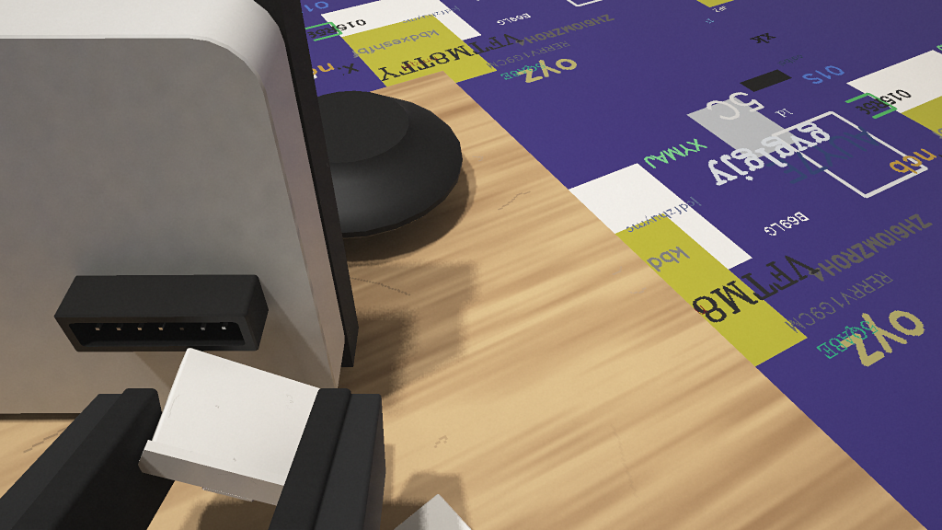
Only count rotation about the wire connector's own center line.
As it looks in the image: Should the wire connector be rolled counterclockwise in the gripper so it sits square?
yes

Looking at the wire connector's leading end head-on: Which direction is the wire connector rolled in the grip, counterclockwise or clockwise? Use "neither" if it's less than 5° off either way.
counterclockwise

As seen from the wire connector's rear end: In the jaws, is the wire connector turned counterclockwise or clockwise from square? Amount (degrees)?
clockwise, 29°
